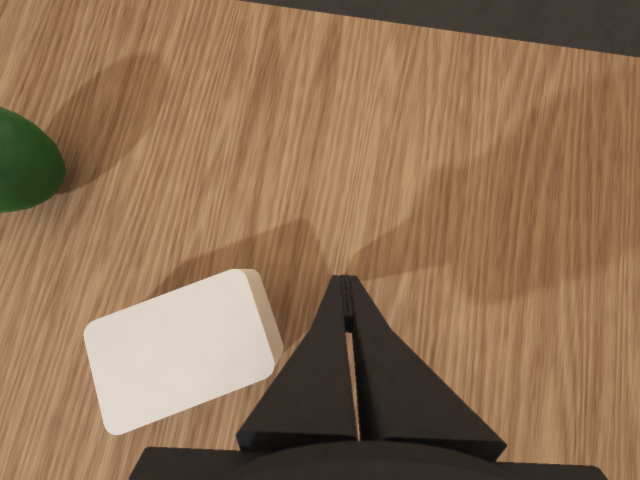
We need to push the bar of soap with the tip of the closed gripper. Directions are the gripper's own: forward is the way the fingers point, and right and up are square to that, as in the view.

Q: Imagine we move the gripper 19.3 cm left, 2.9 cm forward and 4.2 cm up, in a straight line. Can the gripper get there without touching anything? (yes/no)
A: no
